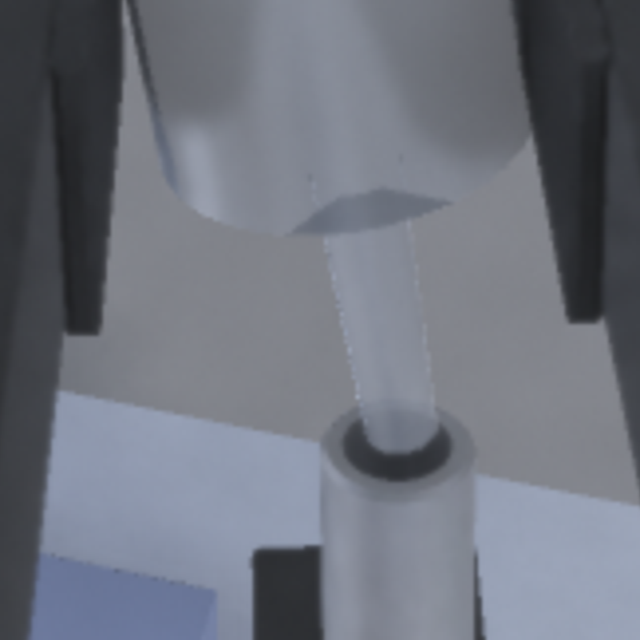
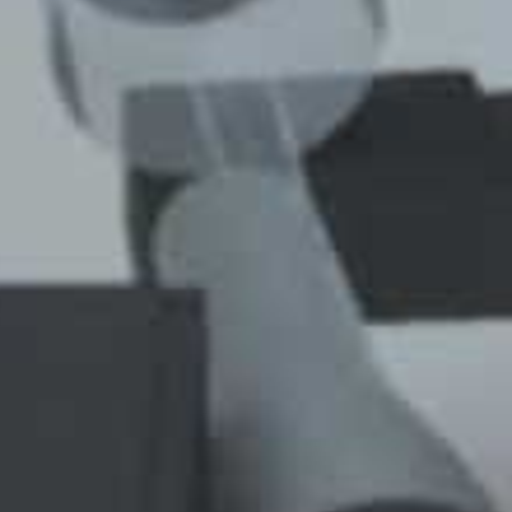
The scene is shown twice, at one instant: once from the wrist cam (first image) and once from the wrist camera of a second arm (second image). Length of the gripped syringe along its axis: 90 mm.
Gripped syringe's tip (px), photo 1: (401, 429)
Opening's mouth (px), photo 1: (397, 444)
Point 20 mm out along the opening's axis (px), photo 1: (394, 152)
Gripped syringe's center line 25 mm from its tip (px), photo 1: (335, 54)
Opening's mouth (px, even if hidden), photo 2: (236, 240)
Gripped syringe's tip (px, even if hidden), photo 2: (274, 214)
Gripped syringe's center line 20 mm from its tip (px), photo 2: (220, 40)
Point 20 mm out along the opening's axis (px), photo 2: (186, 101)
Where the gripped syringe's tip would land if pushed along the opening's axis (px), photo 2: (283, 239)
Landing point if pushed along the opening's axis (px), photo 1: (402, 474)

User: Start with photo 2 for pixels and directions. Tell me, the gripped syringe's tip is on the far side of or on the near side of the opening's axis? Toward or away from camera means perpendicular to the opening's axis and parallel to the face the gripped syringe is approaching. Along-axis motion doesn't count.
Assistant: Far side

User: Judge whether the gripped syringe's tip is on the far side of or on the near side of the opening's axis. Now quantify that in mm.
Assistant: Far side, 1.0 mm

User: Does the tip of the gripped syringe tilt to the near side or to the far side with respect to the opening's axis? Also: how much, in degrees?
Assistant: Far side, 8°

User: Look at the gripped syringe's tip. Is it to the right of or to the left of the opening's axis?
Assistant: Right

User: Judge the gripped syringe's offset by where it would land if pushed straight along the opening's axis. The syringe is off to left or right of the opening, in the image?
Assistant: Right
